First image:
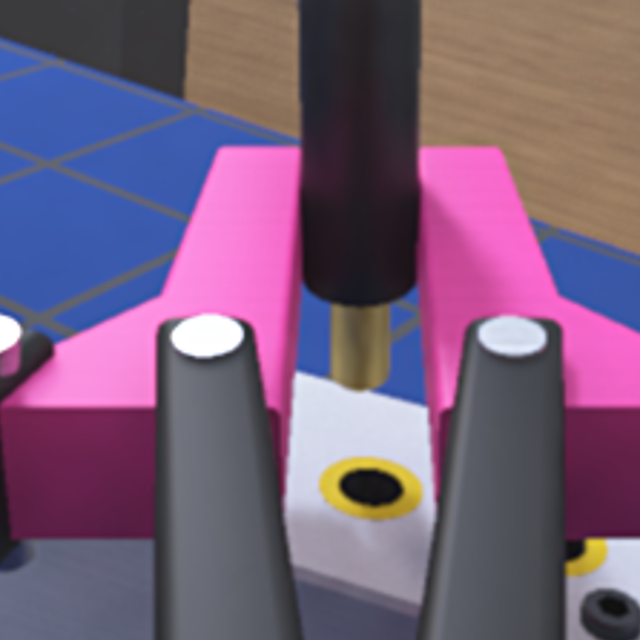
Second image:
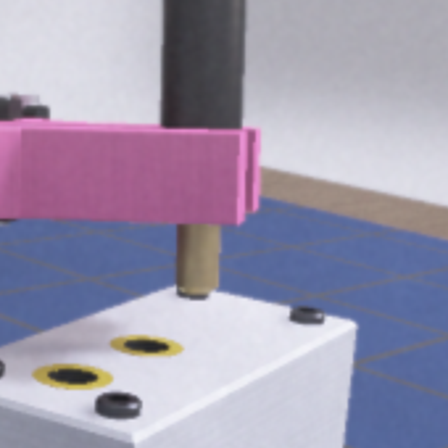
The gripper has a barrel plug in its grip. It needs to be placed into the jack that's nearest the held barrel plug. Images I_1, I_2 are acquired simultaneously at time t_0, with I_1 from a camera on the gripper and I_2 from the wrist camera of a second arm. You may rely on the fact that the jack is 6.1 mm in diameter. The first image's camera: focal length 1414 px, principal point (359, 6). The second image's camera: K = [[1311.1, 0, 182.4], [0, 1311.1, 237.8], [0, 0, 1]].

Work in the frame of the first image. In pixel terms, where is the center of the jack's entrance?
(371, 487)
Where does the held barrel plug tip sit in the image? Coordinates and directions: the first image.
(359, 380)
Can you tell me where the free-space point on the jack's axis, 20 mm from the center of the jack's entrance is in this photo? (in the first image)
(391, 287)
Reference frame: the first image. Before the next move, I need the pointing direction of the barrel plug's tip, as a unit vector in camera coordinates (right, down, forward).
[0.00, 0.94, 0.34]
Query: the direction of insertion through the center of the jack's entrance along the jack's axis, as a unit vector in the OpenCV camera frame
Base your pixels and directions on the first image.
[-0.09, 0.96, 0.27]
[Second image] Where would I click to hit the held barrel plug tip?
(196, 291)
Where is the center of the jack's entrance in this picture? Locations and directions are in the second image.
(146, 346)
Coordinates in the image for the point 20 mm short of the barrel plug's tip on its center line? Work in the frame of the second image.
(200, 134)
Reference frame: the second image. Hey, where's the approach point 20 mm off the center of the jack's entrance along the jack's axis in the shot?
(159, 192)
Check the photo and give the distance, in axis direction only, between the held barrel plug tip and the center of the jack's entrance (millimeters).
7 mm
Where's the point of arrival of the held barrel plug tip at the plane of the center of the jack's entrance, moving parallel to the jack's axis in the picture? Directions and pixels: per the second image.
(191, 347)
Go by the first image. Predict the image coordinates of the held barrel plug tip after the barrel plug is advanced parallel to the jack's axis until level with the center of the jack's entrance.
(353, 450)
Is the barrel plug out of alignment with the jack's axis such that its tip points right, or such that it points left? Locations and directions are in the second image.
Right
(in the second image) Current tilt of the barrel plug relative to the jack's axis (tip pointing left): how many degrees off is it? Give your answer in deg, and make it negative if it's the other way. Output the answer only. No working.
-3
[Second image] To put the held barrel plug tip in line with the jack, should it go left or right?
Left
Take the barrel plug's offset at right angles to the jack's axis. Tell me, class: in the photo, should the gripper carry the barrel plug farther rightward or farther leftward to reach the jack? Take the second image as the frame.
It should carry it farther leftward.
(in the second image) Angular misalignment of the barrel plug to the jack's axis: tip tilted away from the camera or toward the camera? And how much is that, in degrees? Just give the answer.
Toward, 6°
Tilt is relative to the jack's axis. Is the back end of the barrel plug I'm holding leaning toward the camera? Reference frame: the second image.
No.
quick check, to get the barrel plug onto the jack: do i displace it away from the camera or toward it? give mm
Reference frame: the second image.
toward the camera, 1 mm
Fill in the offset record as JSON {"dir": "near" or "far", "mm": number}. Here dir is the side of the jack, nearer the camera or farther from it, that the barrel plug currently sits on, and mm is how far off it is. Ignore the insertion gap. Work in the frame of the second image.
{"dir": "far", "mm": 1}
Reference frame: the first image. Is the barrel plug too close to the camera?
No.
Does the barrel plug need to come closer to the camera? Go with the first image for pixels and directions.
Yes.
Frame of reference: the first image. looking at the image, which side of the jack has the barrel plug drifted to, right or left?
left
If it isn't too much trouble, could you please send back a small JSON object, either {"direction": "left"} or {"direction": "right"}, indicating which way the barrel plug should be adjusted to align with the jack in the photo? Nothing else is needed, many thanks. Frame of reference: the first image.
{"direction": "right"}
